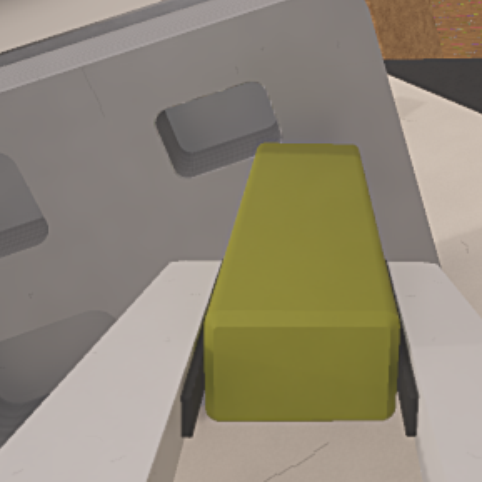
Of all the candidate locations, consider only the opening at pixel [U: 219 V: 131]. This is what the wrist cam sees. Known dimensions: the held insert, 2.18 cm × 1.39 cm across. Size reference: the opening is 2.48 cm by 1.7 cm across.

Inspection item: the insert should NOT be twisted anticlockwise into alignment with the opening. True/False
False

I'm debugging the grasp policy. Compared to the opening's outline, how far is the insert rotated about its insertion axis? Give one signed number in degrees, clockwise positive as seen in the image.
19°

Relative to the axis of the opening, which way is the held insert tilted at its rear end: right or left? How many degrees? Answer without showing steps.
left, 7°

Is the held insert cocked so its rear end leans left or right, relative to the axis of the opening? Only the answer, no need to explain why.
left

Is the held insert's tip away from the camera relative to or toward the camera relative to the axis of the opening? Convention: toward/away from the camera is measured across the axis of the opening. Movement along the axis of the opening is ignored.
away

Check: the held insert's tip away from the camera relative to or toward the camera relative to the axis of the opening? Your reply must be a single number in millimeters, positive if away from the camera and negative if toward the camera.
9.0

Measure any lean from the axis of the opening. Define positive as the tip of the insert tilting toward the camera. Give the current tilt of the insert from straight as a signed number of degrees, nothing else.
-7

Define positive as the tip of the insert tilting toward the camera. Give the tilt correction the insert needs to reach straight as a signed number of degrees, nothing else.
7
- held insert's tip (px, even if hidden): [307, 173]
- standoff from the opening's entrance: 8.2 mm
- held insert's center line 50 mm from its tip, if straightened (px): [348, 327]
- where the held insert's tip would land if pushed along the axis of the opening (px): [303, 157]
